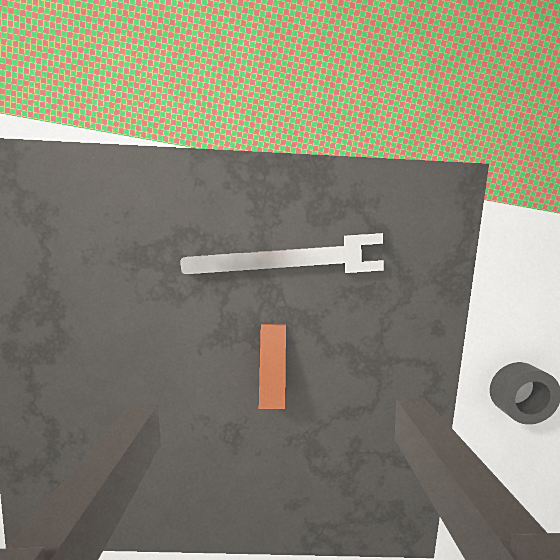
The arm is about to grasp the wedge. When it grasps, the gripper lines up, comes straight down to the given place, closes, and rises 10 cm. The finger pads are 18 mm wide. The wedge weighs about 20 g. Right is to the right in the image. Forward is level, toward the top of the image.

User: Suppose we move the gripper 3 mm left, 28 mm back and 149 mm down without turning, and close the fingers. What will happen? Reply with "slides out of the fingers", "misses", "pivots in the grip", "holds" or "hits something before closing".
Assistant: holds

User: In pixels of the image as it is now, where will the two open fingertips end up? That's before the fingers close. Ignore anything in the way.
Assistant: [219, 352] and [326, 350]

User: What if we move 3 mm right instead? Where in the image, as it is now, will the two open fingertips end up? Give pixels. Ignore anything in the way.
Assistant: [168, 423] and [402, 417]

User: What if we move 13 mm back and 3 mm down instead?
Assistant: [165, 445] and [390, 440]

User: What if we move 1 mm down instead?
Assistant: [160, 422] and [393, 416]

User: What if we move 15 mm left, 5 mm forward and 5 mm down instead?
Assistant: [128, 404] and [355, 400]

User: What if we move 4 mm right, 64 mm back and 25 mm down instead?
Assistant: [192, 505] and [377, 500]

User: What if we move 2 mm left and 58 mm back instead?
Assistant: [163, 542] and [383, 536]

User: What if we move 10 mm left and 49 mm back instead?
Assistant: [142, 525] and [365, 519]

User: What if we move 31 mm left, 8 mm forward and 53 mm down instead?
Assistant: [139, 355] and [307, 352]
